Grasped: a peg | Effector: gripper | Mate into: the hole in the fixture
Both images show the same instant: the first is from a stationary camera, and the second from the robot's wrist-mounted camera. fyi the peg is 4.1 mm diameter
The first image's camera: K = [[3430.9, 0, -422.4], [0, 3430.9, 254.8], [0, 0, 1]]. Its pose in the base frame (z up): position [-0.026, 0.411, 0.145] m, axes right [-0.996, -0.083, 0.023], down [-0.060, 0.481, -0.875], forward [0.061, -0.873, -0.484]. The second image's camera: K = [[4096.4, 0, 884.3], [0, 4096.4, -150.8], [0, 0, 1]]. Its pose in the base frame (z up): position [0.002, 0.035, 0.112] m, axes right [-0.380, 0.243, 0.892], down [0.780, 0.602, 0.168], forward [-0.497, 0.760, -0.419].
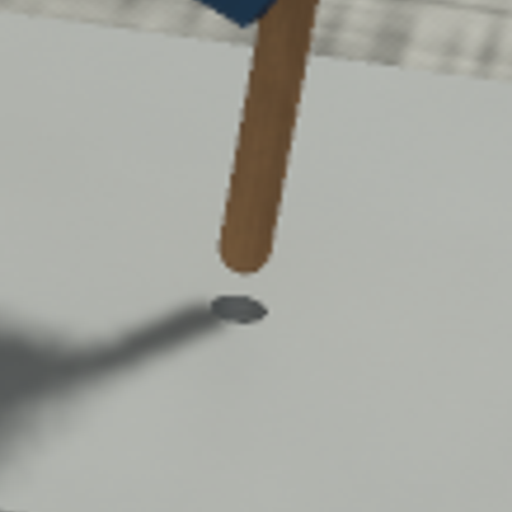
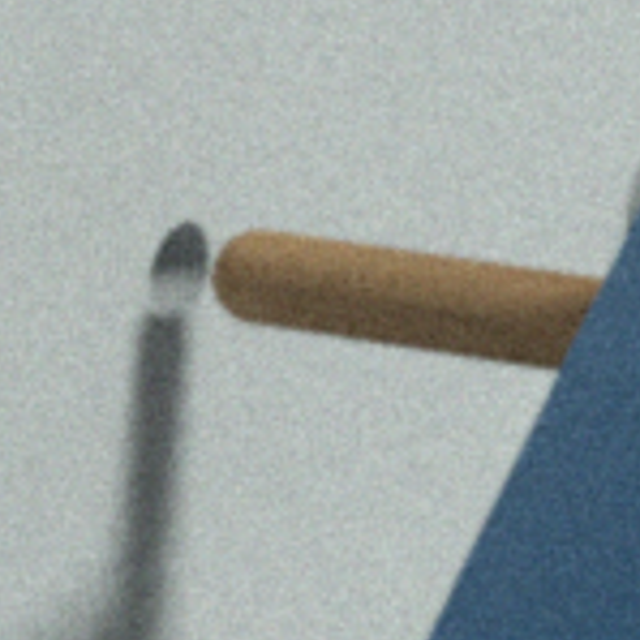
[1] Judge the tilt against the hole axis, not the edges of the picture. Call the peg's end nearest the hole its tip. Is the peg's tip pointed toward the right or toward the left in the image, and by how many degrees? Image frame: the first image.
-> Toward the left, 3°

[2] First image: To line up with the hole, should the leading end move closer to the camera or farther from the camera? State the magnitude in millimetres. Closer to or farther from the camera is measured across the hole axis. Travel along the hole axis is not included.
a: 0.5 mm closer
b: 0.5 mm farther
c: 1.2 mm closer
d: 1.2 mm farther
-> c

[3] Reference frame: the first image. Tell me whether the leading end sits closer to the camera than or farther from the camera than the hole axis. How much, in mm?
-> 1.2 mm farther

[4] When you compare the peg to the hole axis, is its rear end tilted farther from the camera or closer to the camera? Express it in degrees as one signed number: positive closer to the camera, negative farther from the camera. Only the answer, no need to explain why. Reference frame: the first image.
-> -5

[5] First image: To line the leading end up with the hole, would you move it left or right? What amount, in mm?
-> 0.2 mm right
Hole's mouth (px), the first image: [237, 309]
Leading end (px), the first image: [240, 271]
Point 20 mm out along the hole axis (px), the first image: [268, 79]
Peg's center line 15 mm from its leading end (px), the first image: [273, 93]
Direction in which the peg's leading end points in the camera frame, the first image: [-0.09, 0.90, 0.42]
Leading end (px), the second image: [221, 271]
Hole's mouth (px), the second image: [179, 271]
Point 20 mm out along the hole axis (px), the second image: [572, 373]
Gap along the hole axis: 2.7 mm
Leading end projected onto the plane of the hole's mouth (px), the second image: [169, 257]
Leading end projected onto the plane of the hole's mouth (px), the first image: [236, 301]

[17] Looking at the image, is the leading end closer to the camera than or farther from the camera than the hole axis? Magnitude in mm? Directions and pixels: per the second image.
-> 1.1 mm closer

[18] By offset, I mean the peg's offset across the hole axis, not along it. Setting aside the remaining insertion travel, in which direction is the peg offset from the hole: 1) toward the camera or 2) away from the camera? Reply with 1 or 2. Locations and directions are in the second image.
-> 1

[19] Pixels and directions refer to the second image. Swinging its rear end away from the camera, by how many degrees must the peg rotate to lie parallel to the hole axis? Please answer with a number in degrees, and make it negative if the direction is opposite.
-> 3

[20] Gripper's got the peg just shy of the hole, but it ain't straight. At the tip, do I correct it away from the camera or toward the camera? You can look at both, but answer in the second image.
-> Toward
